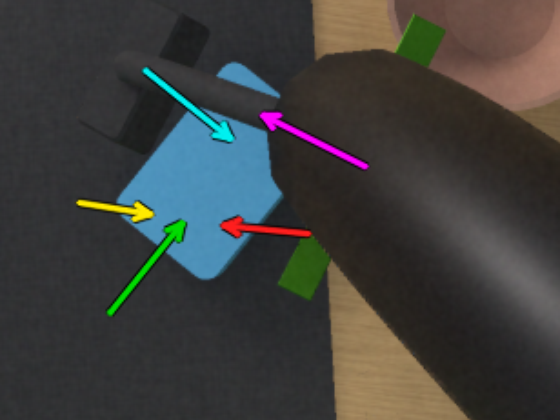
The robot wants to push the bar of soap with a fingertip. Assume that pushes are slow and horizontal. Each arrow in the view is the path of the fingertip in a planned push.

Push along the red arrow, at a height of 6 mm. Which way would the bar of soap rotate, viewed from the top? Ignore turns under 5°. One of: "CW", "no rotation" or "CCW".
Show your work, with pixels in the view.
The push goes from [308, 233] to [224, 225].
In the view, it goes mostly left.
The center of mass is at [222, 171].
The push's line passes below the center of mass.
Pushing left, below the center of mass, turns it clockwise.
Answer: CW
